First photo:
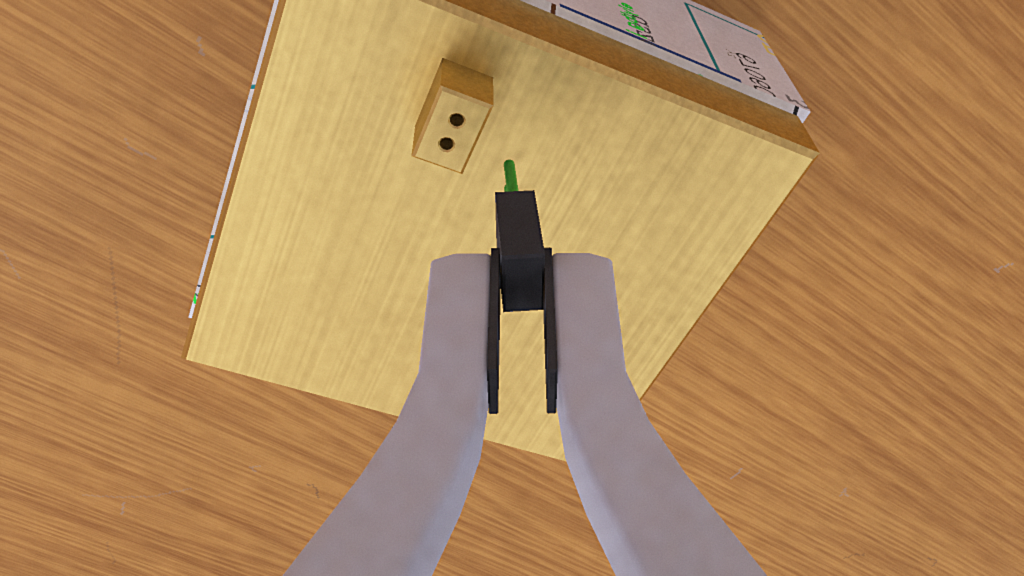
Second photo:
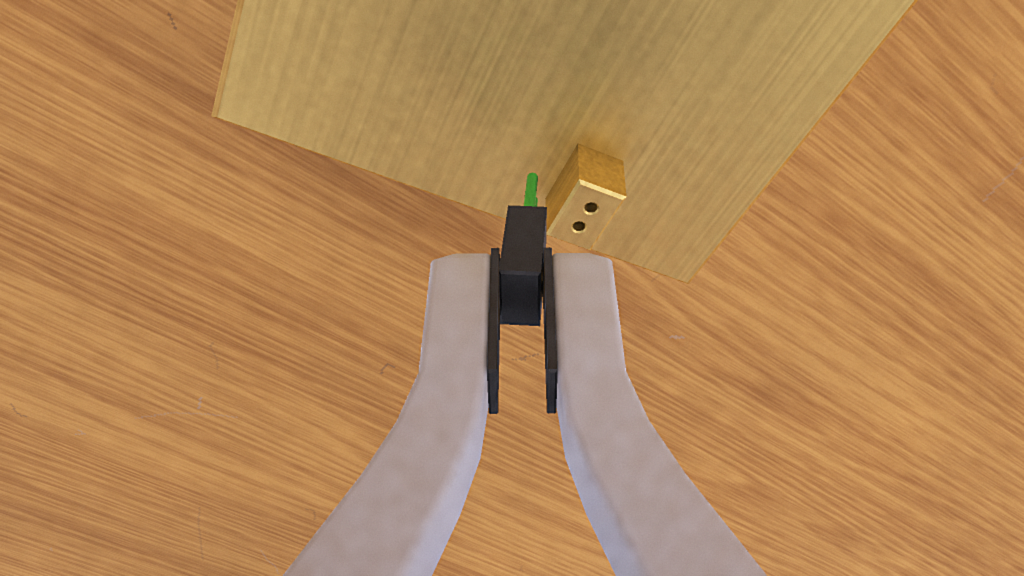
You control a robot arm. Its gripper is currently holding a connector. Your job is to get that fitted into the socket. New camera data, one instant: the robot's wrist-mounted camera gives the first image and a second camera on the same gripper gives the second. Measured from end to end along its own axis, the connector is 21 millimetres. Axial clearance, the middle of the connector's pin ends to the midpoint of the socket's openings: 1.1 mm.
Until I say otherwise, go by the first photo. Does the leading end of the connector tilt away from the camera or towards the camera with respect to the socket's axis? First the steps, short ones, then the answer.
If it were straight, the connector would be seen about 31° from end-on
It's seen about 34° from end-on
Its tail end leans 34 - 31 = 3° away from the camera, so its leading end points towards the camera
Answer: towards
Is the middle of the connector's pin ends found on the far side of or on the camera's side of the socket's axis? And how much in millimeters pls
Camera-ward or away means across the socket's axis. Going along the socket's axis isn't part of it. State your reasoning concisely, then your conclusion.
The first photo: leading end at (509, 176), socket at (451, 132)
The second photo: leading end at (532, 188), socket at (585, 218)
Let g be the gap along the axis, d the offset away from the first photo's camera, and s the offset to the right in the first photo
s ≈ 7.1 mm
In the first photo it looks 4.8 mm out along the axis: 0.48 g + 0.88 d - 0.06 s = 4.8
In the second photo it looks -4.0 mm out along the axis: 0.64 g - 0.76 d - 0.08 s = -4.0
Solving: g = 1.0 mm, d = 5.4 mm
Answer: 5.4 mm to the far side
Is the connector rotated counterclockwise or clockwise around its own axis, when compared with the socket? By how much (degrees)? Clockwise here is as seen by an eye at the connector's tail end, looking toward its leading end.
24 degrees counterclockwise
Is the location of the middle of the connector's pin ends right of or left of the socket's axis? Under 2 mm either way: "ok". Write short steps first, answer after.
Leading end at (509, 176), socket at (451, 132)
Gap along the axis ≈ 1.1 mm
Pushed straight in, it lands at (509, 171)
Its miss has a component of 57.4 px right
Scale that way ≈ 8.12 px/mm
Offset = 57.4 / 8.12 = 7.1 mm
Answer: right
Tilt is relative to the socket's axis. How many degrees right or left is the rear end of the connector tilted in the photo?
3° right.
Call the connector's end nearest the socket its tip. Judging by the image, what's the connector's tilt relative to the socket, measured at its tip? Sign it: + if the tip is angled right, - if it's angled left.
-3°
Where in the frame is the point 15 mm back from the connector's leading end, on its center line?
(519, 251)
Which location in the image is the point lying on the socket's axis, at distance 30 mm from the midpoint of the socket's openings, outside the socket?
(443, 286)
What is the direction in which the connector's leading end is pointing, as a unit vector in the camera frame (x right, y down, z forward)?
[-0.08, -0.65, 0.75]
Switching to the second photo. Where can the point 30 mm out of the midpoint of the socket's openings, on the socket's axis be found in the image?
(591, 399)
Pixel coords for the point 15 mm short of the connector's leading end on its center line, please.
(523, 265)
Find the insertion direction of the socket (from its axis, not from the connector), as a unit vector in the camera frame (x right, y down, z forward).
[0.03, -0.70, 0.71]
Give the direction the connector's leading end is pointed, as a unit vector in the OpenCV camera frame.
[0.08, -0.66, 0.74]
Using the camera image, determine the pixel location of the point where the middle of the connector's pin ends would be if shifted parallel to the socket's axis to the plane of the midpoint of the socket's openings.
(532, 183)
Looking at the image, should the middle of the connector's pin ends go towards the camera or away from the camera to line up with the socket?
away
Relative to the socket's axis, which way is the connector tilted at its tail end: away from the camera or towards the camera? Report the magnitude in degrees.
3 degrees towards
